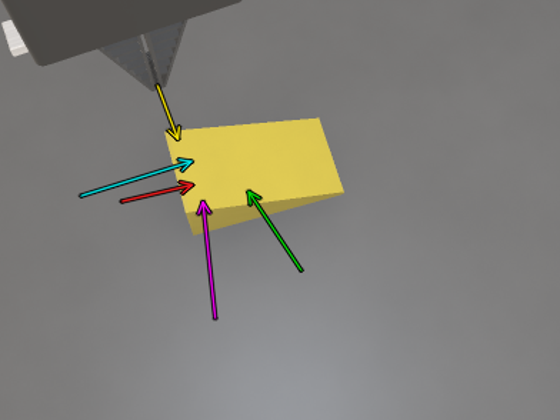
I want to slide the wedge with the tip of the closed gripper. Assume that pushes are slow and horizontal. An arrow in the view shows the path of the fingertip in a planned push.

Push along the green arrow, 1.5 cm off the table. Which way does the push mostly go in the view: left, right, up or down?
up

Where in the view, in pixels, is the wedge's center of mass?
(235, 173)

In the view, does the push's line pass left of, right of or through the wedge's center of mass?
Through it

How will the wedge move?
It slides along with almost no turn.
